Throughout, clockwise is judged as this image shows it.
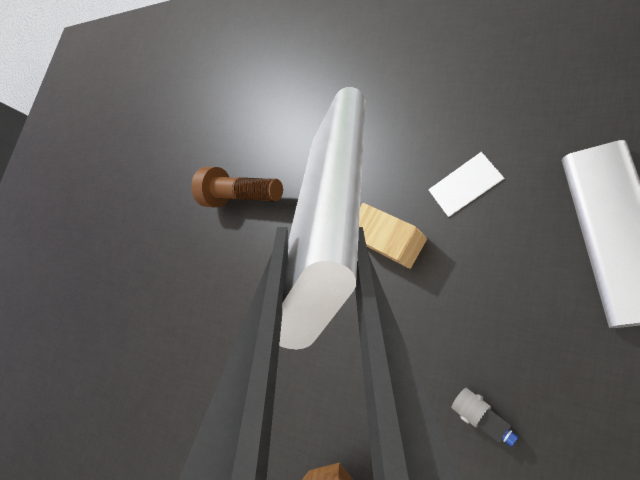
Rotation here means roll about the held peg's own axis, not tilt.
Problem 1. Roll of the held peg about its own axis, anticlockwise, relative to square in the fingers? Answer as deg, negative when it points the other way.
-25
